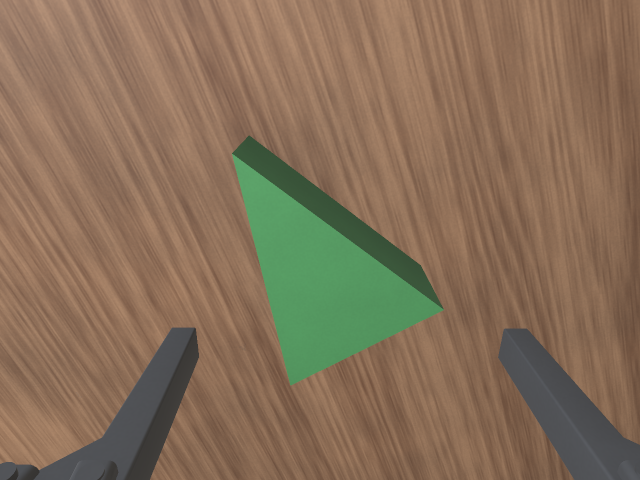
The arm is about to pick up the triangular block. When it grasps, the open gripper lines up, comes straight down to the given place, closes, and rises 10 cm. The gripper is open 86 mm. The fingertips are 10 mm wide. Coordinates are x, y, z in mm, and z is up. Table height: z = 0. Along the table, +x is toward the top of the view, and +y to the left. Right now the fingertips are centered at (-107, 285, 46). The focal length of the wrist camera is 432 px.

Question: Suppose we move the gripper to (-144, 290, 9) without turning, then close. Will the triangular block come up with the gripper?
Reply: No

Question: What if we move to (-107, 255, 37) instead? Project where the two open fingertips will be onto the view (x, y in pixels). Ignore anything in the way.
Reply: (307, 323) and (588, 324)

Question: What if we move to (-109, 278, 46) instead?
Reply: (222, 347) and (524, 348)

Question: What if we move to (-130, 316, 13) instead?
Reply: (143, 340) and (373, 341)

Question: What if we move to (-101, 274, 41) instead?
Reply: (239, 313) and (536, 314)

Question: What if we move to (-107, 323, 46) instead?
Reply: (63, 343) and (368, 344)

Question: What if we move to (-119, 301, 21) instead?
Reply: (174, 327) and (421, 328)
